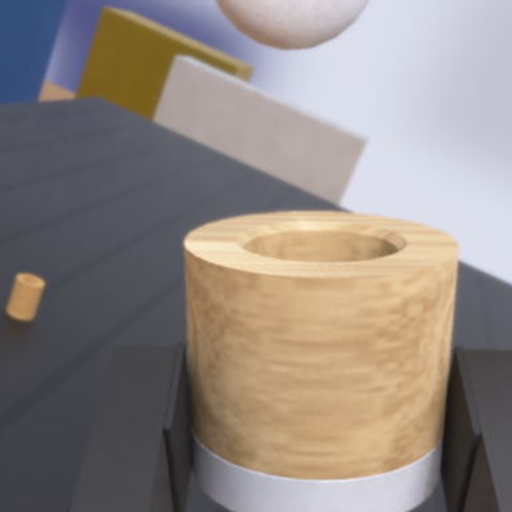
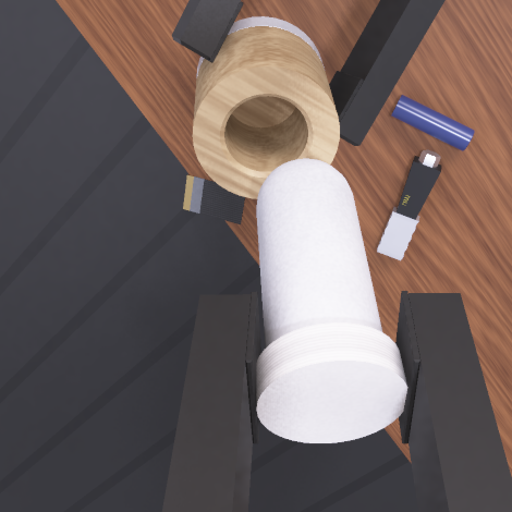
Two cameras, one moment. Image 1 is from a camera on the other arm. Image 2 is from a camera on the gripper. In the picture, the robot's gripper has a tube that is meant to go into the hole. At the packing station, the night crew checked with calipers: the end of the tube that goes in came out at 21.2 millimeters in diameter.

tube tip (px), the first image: x=297, y=48
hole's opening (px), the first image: x=320, y=239
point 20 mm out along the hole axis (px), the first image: x=324, y=91
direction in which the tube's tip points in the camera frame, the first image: [0.07, 0.97, 0.25]
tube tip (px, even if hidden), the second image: x=301, y=177
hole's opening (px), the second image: x=266, y=137
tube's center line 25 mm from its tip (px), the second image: x=312, y=256
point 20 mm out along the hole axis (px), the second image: x=270, y=178
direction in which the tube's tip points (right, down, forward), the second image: [-0.07, -0.73, 0.68]
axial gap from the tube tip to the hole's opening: 25.5 mm
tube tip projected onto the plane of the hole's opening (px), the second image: x=292, y=125
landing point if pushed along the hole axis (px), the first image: x=294, y=250
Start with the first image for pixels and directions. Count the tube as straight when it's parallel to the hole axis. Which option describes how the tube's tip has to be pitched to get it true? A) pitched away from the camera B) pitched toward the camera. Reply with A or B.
A
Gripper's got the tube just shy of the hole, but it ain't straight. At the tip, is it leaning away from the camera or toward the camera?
Toward
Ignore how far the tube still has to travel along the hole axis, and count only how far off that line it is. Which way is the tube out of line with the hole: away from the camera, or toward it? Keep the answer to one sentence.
It is out of line toward the camera.
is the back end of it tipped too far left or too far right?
left
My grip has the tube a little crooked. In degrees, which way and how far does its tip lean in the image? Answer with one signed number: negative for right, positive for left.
-4°
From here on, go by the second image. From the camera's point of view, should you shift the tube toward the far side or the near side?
The far side
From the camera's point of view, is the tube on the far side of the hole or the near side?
The near side
